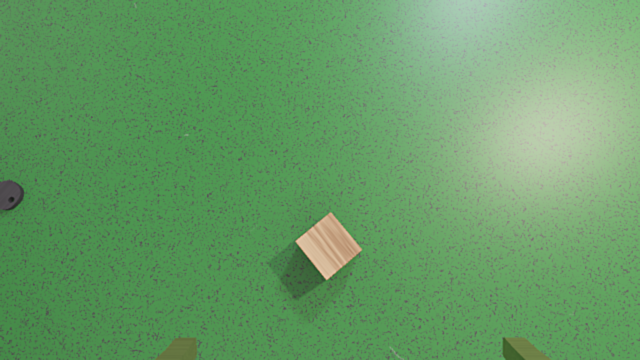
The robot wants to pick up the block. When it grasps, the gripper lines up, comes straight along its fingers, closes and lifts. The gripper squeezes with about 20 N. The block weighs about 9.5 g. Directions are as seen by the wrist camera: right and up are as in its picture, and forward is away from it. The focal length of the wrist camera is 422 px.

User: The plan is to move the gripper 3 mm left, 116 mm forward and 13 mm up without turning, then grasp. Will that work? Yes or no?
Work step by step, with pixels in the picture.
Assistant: Open fingertips: (250, 245) and (412, 244)
Their height above the table: 12 mm
Way in: clear.
The fingers overlap it by 13 mm from their tips.
Width at the pads: 36 mm
Once gripped, the pads press on it head-on.
Weight: about 9.5 g
Center of mass: (328, 247)
The pads can hold that.
Answer: Yes
